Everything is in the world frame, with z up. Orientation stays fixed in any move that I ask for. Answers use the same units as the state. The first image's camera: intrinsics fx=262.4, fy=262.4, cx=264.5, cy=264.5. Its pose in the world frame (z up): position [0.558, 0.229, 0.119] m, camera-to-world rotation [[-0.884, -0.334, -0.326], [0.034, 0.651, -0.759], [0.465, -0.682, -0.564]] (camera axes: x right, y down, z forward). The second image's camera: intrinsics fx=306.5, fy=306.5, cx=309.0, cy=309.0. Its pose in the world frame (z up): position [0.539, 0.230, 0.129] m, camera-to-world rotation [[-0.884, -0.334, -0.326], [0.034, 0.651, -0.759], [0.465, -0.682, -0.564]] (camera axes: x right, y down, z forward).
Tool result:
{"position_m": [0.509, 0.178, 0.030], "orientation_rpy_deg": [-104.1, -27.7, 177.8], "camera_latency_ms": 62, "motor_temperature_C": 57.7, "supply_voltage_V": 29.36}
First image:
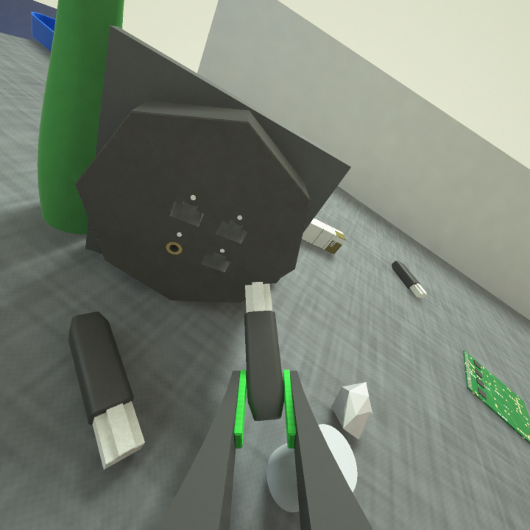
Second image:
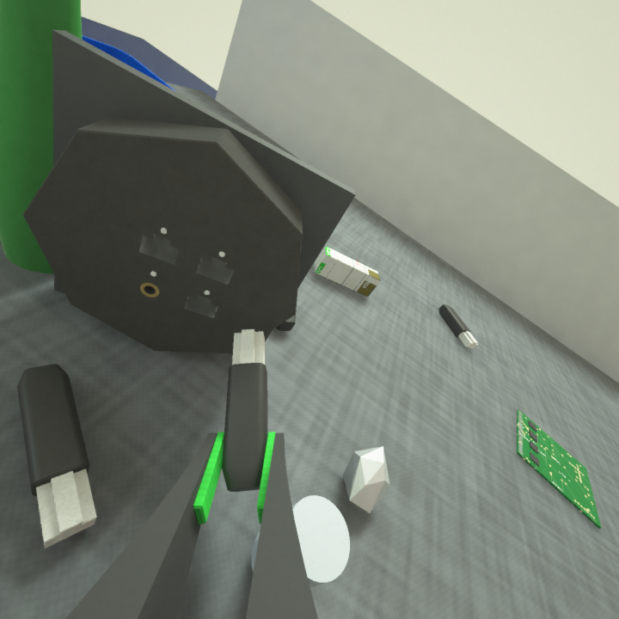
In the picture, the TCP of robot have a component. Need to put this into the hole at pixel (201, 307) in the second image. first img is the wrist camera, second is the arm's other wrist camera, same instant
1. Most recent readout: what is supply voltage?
29.36 V
